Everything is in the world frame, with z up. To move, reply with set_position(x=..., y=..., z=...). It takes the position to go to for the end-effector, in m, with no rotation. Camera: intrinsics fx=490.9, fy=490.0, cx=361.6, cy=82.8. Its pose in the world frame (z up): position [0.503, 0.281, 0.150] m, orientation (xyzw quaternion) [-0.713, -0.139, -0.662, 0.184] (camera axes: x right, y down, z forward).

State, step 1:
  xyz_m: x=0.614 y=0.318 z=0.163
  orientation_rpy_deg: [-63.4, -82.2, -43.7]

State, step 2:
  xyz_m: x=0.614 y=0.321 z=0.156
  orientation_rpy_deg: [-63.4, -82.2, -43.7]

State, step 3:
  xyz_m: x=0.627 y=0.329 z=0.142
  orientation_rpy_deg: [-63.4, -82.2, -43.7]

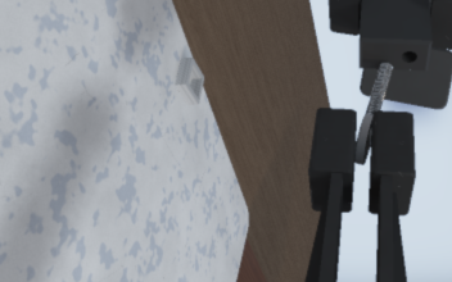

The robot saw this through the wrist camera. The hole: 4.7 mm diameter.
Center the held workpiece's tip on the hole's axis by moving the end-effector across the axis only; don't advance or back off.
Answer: set_position(x=0.624, y=0.330, z=0.149)

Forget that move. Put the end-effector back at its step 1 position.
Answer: set_position(x=0.614, y=0.318, z=0.163)

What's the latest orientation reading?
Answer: [-63.4, -82.2, -43.7]
